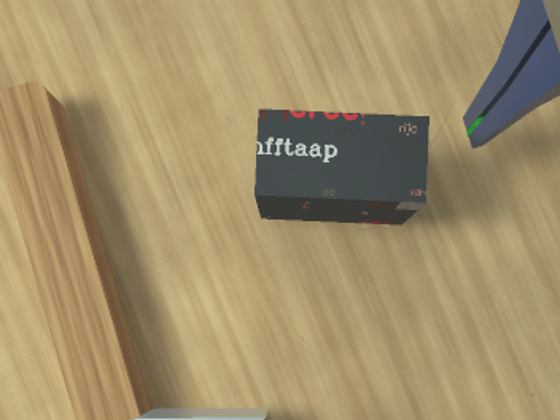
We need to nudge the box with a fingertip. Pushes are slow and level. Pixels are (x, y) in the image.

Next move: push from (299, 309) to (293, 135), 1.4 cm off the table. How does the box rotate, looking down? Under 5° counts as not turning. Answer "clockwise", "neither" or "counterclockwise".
clockwise
